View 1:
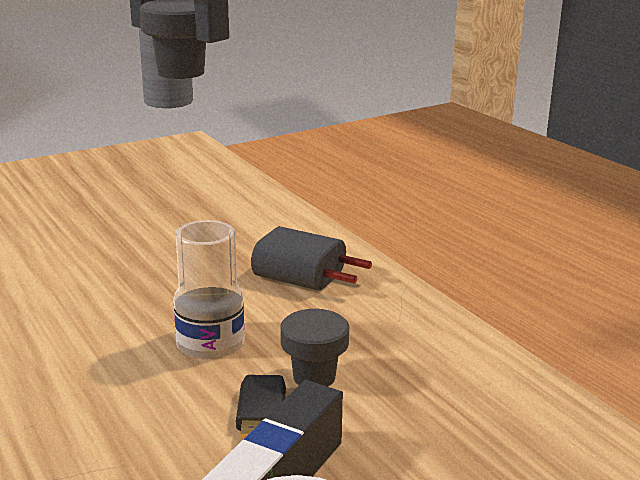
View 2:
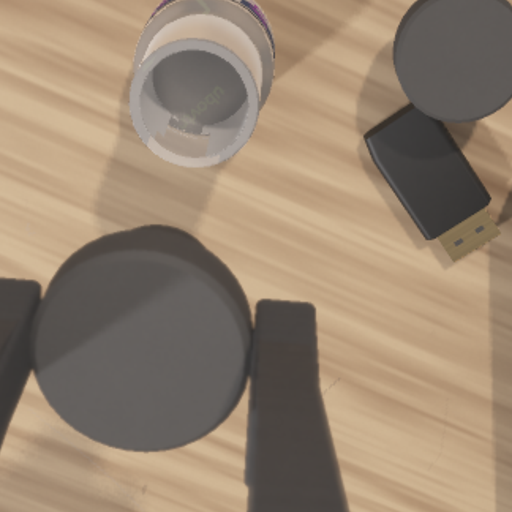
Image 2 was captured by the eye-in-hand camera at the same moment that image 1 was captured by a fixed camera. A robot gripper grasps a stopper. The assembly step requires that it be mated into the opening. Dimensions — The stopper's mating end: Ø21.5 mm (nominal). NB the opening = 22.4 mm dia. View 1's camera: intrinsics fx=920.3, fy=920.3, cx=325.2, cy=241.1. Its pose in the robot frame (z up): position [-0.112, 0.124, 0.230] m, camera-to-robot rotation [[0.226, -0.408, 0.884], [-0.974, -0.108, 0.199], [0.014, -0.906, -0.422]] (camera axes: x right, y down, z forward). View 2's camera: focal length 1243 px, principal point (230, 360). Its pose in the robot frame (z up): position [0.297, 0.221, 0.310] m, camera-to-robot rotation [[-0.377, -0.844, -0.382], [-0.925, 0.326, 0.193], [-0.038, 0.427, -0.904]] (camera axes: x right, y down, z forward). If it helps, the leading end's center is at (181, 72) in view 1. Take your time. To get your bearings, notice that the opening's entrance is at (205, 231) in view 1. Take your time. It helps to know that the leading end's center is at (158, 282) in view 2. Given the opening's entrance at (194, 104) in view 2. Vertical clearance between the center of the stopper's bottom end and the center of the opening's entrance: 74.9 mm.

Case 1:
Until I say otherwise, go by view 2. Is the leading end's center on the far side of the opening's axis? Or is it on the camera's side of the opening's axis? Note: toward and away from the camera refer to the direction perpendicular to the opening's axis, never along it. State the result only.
far side
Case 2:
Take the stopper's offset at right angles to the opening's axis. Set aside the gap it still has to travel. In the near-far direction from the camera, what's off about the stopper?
It's too far from the camera.
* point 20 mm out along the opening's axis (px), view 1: (203, 190)
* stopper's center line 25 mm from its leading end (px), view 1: (177, 11)
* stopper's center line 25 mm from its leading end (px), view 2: (141, 350)
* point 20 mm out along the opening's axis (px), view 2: (187, 130)
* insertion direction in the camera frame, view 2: [0.04, -0.43, 0.90]
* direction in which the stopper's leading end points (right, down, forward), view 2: [0.04, -0.43, 0.90]
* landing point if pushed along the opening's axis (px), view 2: (191, 149)
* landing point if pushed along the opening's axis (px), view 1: (190, 238)
